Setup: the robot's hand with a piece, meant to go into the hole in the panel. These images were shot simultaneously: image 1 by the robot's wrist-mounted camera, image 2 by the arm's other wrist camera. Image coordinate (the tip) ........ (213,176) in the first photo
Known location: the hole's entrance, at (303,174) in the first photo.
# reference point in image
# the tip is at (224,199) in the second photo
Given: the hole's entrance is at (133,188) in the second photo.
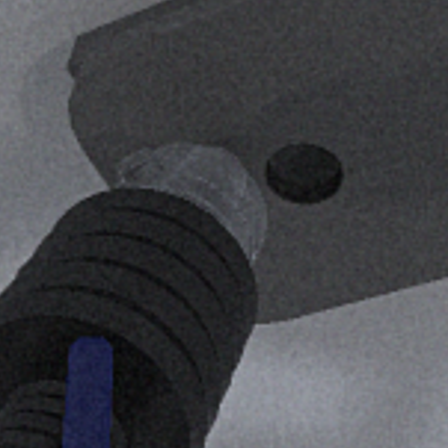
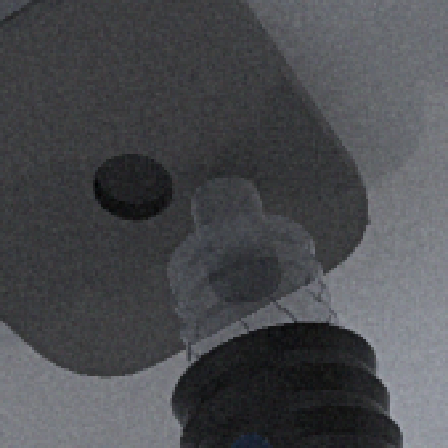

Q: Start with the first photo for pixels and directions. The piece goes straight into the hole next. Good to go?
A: No. Swing the piece's tail end 9° right and 13° to the far side, pivoting on its tip. Shift the piece 13.2 mm right. Then guide it straight in.
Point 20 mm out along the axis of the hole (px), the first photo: (295,265)
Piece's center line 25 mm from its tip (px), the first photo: (167,254)
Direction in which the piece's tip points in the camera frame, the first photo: [0.26, -0.48, 0.84]
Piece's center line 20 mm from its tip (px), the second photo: (253,303)
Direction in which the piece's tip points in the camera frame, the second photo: [-0.28, -0.83, 0.49]
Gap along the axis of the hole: 3.4 mm
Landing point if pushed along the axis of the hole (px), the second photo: (223,186)
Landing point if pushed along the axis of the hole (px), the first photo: (215,162)
